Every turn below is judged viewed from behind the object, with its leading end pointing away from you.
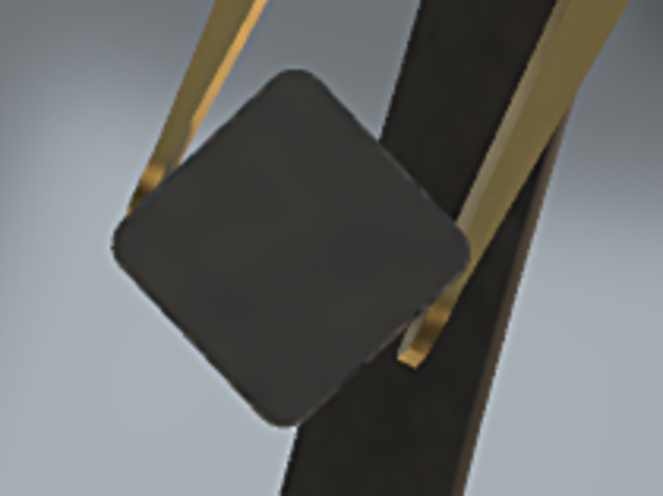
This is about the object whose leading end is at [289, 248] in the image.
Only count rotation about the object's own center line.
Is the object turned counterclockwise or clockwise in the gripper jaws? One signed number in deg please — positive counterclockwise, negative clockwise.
20

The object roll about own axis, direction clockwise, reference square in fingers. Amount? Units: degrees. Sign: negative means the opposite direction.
-20

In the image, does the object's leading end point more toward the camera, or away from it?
Toward
